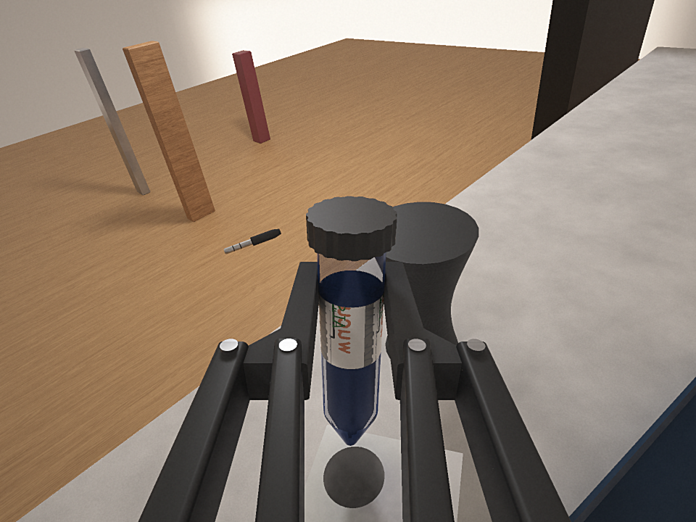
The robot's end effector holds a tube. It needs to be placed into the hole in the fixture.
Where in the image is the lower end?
[350, 440]
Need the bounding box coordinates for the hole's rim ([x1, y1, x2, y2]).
[323, 446, 384, 507]
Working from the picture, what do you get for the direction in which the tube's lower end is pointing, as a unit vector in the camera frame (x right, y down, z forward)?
[0.00, 0.86, 0.51]
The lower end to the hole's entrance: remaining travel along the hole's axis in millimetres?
7.1 mm
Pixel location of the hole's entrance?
[353, 475]
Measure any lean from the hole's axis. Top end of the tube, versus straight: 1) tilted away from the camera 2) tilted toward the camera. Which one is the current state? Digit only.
1
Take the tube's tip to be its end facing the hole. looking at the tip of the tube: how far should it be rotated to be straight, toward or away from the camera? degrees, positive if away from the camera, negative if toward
+5.3°
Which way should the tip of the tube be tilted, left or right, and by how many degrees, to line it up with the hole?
Right, 7.0 degrees
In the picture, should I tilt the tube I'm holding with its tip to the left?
No
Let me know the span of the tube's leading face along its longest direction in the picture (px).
13 px
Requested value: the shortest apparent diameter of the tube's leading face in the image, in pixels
11 px
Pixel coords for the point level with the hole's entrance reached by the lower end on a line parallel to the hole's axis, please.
[352, 448]
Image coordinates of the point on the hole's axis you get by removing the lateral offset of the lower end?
[352, 467]
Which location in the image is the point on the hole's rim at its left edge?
[323, 482]
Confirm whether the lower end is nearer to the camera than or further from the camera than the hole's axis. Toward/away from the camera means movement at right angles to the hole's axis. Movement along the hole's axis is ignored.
further
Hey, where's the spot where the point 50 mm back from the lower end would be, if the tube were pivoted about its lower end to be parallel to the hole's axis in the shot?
[337, 367]
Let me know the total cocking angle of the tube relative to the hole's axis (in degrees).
8.8 degrees
